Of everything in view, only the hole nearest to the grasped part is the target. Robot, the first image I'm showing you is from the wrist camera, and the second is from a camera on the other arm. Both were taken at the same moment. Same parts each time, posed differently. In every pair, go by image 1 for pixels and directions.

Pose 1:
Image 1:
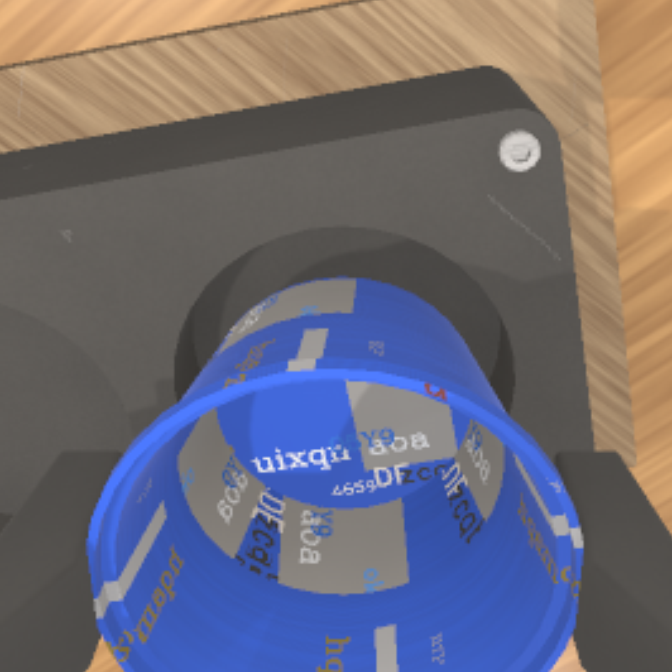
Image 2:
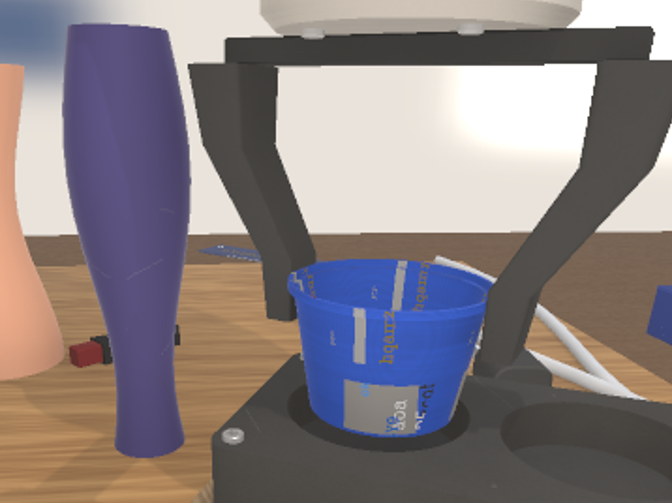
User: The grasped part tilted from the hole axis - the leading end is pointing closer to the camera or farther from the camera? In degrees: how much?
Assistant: 0.0 deg

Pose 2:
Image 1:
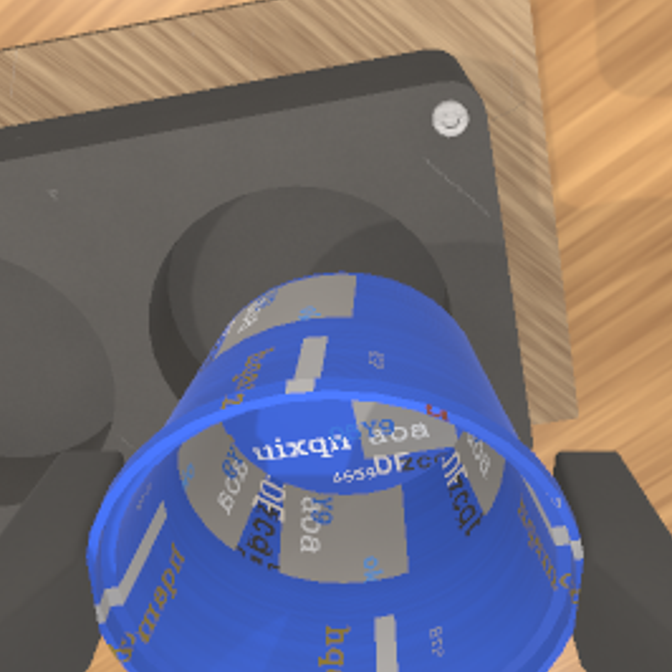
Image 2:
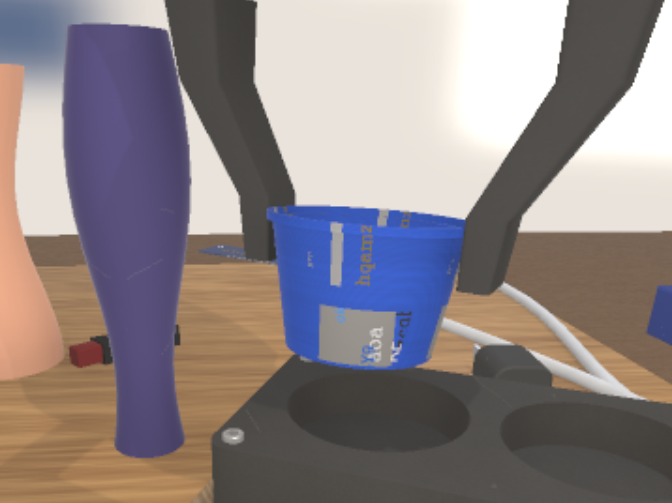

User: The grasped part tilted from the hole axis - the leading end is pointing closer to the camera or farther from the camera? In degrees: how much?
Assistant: Closer, 4.6 deg

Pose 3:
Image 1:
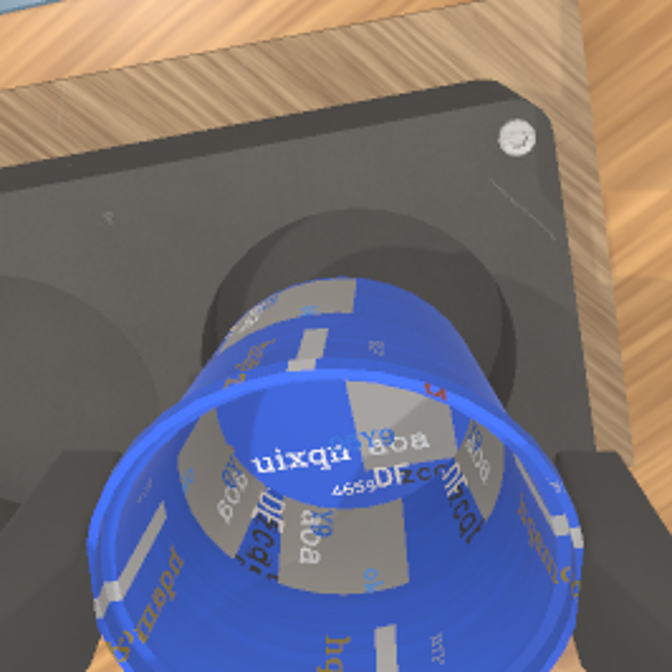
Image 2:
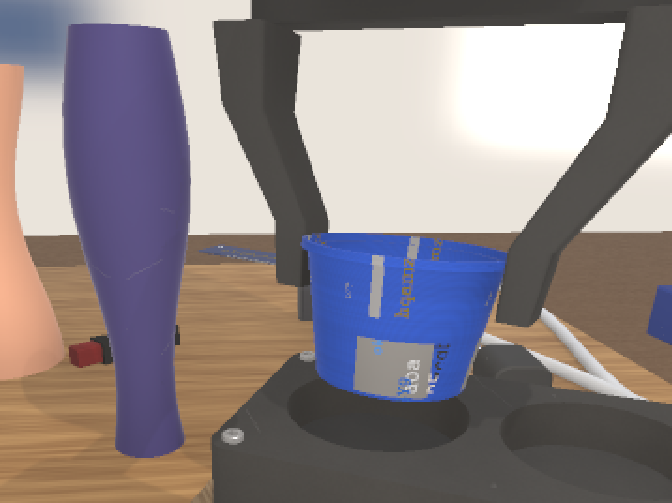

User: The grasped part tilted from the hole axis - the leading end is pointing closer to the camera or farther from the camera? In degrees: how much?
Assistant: Closer, 5.6 deg

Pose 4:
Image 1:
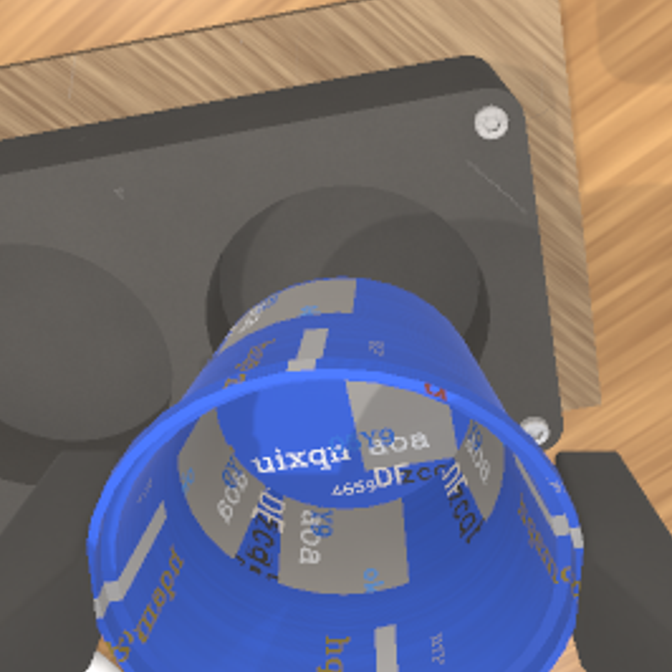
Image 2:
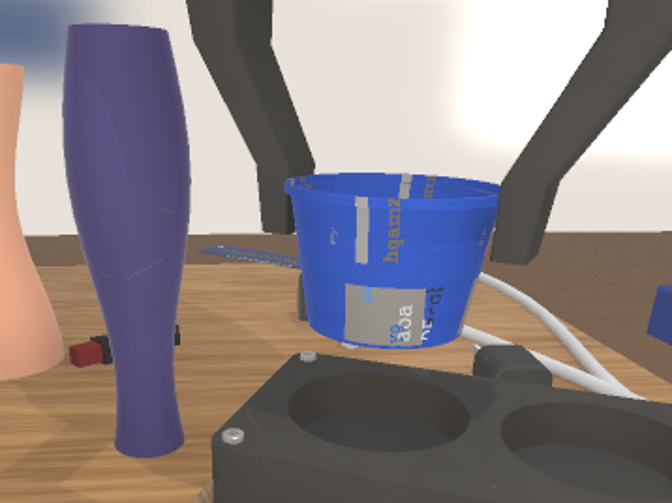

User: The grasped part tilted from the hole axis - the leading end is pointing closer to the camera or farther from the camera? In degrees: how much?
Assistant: 0.0 deg

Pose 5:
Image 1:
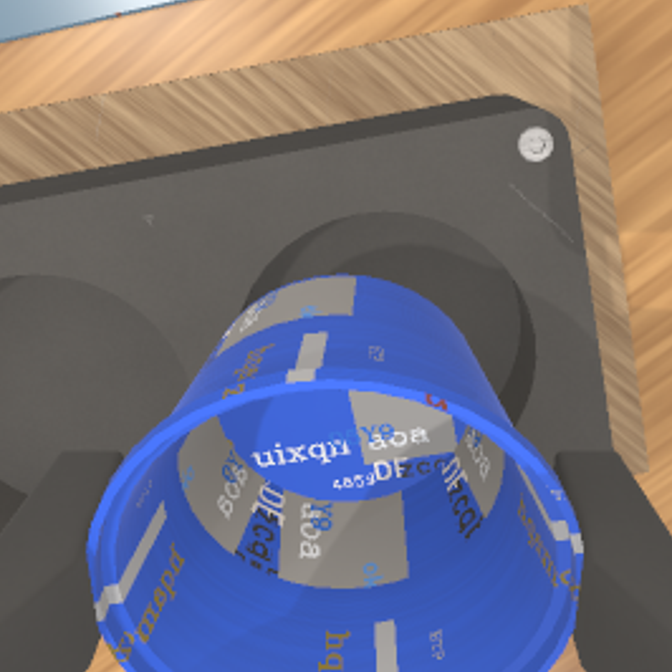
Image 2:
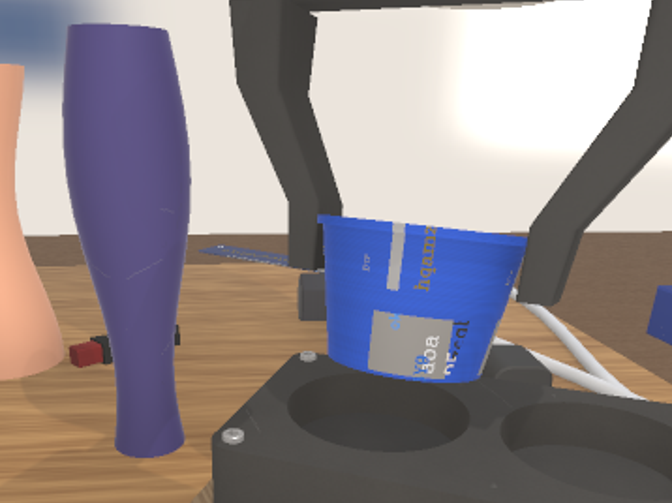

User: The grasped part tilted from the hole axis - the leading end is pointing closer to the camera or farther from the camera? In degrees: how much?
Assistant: Closer, 10.4 deg
